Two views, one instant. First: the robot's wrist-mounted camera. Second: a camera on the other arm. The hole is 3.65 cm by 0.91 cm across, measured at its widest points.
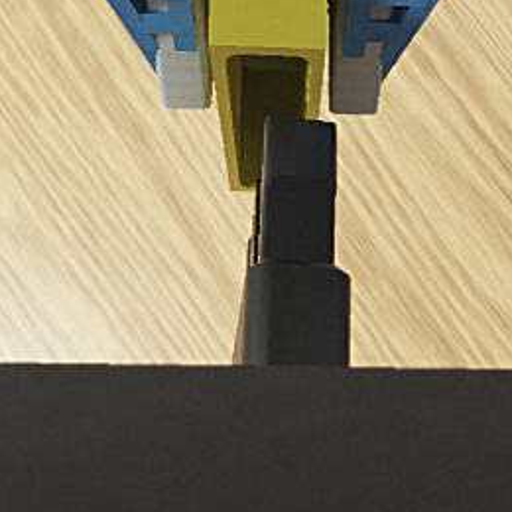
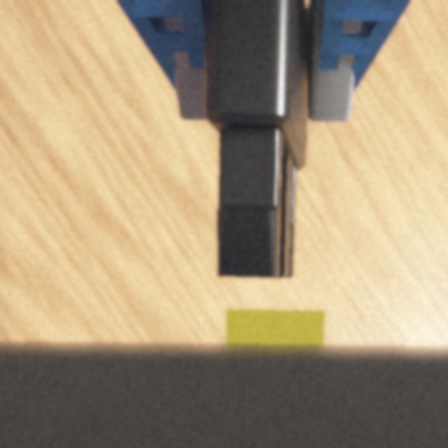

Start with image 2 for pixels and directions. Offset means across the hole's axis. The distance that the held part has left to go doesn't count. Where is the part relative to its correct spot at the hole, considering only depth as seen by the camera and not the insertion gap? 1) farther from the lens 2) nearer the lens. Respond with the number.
1
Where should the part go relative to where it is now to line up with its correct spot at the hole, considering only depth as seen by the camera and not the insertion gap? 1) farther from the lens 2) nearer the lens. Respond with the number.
2
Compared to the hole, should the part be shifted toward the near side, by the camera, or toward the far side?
Toward the near side, 2 mm.
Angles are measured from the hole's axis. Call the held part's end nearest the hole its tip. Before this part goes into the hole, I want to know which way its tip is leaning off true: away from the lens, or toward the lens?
Away from the lens
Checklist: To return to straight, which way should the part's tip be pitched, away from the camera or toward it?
The tip should be pitched 9.4° toward the camera.
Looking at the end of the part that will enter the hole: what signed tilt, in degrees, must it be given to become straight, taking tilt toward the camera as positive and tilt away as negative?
9.4°
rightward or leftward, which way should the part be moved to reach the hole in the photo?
rightward
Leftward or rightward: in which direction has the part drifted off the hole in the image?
Leftward
